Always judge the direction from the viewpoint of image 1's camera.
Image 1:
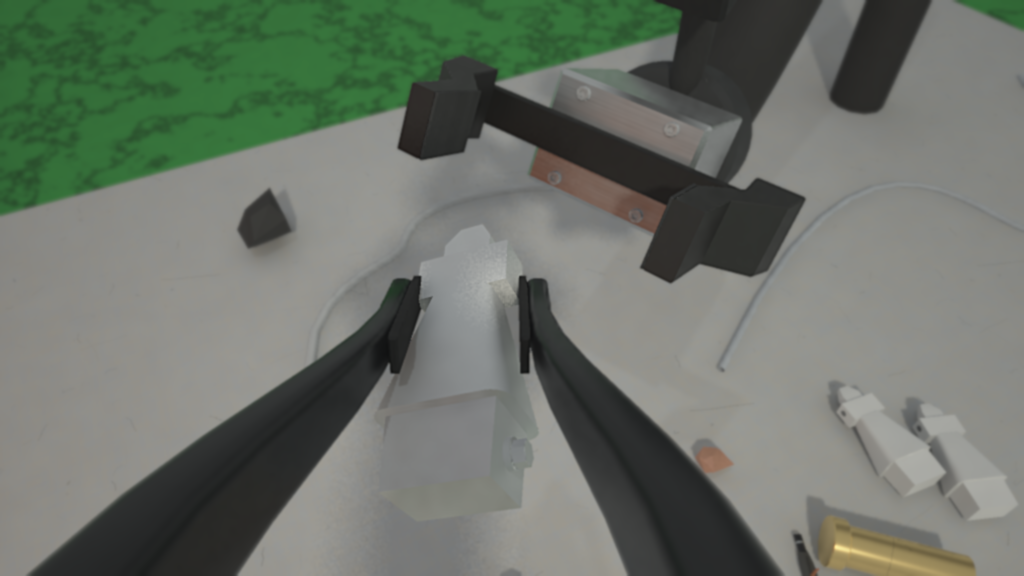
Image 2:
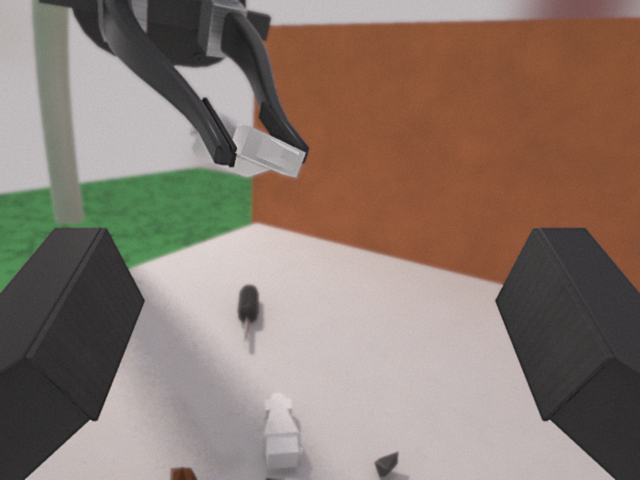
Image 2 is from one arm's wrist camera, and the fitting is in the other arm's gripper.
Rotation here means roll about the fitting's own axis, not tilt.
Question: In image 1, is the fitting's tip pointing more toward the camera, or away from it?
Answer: away
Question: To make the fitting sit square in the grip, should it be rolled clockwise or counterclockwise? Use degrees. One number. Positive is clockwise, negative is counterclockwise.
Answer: 22
